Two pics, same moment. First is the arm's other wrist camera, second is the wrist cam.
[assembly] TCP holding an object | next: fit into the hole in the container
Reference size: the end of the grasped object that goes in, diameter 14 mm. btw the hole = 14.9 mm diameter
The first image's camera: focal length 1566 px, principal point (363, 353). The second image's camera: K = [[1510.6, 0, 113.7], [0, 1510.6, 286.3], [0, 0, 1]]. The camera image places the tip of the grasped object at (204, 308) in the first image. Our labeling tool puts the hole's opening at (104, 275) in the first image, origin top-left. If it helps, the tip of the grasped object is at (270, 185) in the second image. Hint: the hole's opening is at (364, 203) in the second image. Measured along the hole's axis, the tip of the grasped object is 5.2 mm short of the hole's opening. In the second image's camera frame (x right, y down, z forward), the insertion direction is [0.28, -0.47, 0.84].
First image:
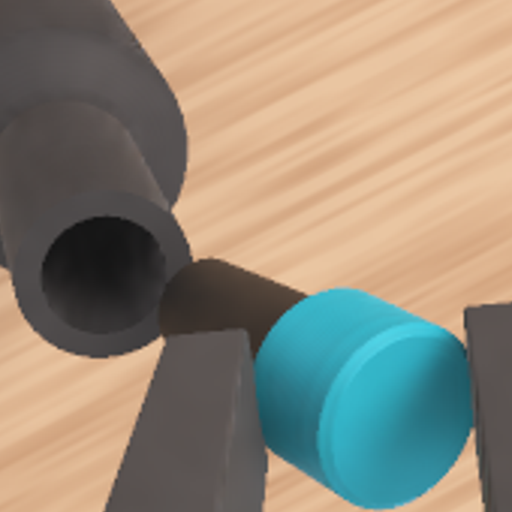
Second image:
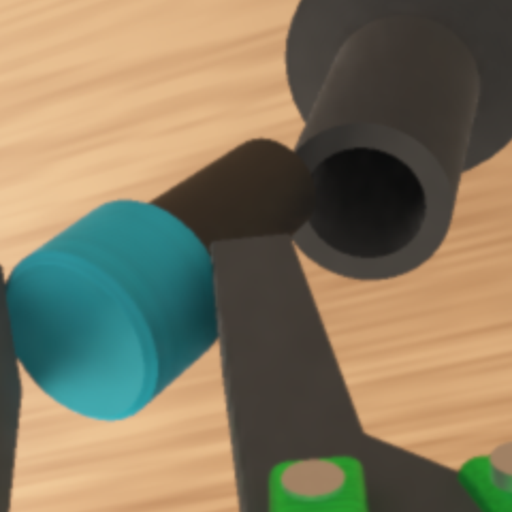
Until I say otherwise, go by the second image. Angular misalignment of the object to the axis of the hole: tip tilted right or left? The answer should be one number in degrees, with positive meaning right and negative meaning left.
+17
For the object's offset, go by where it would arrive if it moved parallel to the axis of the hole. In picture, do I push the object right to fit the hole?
Yes
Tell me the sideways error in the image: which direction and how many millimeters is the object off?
Left, 11.2 mm
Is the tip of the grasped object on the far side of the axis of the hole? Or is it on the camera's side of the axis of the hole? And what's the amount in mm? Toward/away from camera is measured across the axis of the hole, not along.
Camera's side, 0.3 mm
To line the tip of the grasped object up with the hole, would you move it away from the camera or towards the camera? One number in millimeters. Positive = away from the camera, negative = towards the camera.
+0.3
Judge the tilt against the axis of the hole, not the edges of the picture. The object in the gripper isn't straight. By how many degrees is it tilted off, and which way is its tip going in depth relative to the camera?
8°, tip toward the camera
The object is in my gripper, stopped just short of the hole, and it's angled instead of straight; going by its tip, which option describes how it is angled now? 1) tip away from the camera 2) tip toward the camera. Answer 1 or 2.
2
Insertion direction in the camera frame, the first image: [-0.28, -0.40, 0.87]
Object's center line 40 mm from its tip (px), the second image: (72, 342)
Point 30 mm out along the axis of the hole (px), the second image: (323, 324)
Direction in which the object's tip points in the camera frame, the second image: [0.57, -0.44, 0.69]
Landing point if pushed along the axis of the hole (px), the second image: (278, 168)
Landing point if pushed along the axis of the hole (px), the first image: (195, 292)
